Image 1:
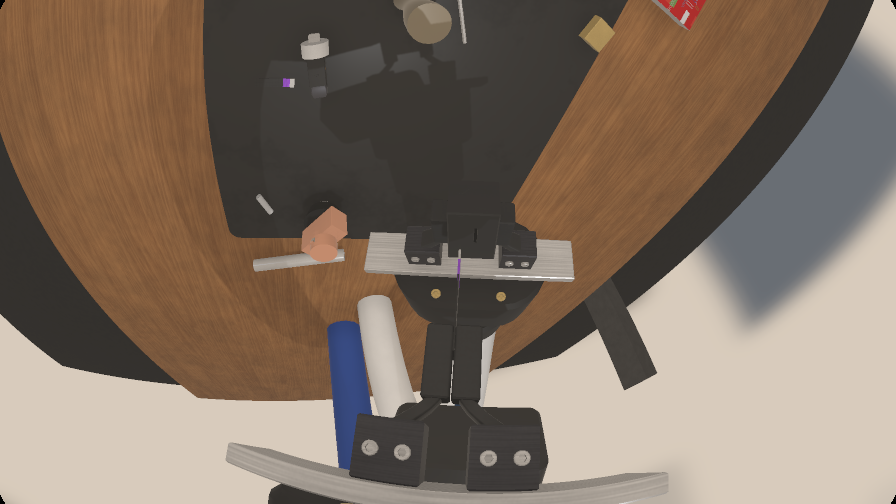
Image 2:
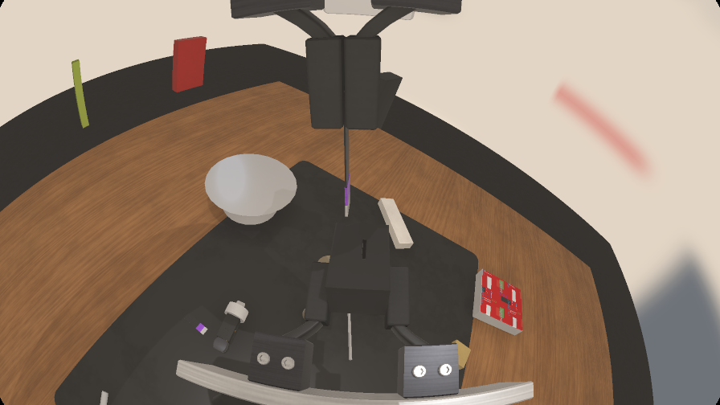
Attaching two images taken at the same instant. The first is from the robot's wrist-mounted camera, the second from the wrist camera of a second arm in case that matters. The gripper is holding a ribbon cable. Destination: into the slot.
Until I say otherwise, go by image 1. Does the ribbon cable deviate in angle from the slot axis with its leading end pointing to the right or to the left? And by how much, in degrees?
Left, 0.1°
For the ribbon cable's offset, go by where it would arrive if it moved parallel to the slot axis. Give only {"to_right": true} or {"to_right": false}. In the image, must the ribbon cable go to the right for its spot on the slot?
{"to_right": true}
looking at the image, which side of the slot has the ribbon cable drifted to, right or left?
left
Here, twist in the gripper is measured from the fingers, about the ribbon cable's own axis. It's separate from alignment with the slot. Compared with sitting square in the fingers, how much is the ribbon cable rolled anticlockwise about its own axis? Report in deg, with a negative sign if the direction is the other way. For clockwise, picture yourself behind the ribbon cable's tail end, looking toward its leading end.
0.0
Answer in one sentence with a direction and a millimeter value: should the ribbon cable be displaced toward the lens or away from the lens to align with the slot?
It should be displaced 5 mm away from the lens.
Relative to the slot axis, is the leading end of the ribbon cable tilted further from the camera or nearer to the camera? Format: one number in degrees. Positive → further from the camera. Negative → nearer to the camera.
+3.8
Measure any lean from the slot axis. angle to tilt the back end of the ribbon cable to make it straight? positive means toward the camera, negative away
-3.8°
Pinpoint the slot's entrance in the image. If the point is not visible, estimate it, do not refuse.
[475, 236]
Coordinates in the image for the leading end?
[459, 256]
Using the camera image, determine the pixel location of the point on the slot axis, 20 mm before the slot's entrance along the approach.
[474, 281]
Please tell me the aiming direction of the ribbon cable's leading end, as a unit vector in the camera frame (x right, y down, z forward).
[0.07, -0.76, 0.64]
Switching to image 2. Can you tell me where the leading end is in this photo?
[347, 208]
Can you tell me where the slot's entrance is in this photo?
[364, 248]
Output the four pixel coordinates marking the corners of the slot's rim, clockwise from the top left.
[362, 239], [366, 239], [365, 258], [361, 258]
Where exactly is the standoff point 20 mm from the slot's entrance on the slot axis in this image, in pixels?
[365, 201]
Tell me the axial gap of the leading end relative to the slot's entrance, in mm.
13 mm
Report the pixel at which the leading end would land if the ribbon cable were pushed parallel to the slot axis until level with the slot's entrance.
[348, 237]
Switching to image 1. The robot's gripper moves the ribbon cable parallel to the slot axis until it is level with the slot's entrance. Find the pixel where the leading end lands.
[461, 227]
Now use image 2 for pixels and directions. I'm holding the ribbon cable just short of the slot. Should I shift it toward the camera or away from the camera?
I should shift it toward the camera.
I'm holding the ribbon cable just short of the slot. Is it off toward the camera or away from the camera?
It's off away from the camera.
